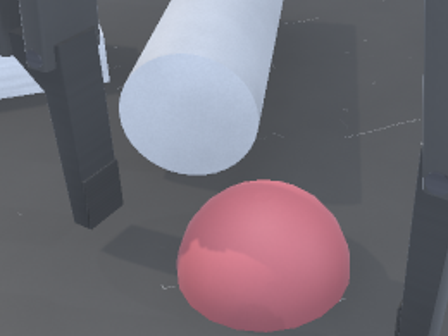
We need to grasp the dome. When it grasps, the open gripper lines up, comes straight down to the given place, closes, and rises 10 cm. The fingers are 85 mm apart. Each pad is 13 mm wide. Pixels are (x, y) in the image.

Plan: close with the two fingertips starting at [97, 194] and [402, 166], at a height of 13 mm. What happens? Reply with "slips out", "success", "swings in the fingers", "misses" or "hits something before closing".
slips out
